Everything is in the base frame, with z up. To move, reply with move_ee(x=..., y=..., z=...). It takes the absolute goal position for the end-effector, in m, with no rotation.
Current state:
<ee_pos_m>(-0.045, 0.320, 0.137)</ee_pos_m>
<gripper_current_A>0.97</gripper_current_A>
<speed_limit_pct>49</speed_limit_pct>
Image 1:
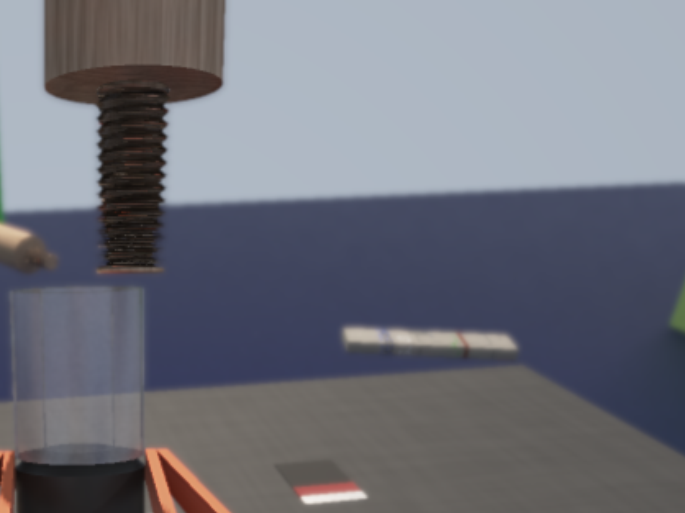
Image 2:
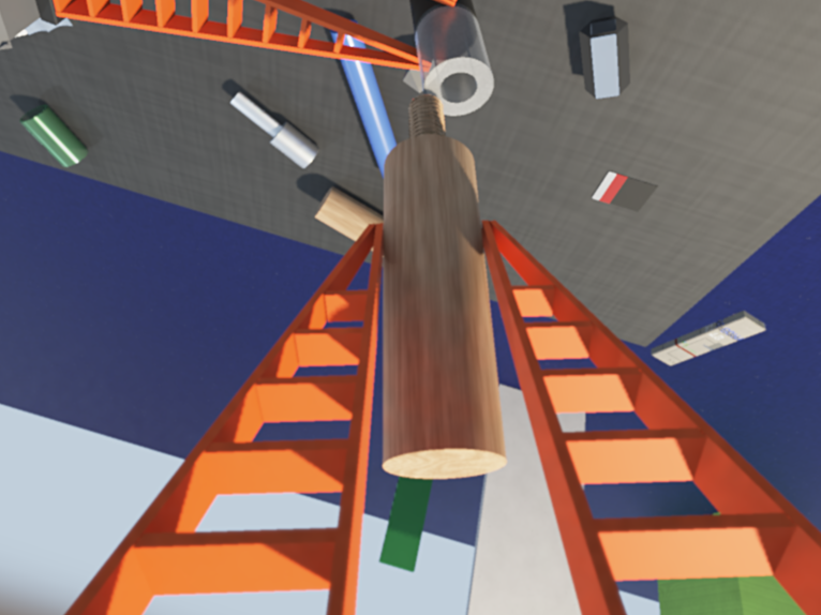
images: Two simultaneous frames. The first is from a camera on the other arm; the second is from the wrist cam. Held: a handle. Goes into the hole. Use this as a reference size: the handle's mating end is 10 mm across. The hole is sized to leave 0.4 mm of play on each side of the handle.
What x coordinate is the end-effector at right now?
-0.045 m

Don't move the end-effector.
move_ee(x=-0.045, y=0.320, z=0.137)

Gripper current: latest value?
0.97 A
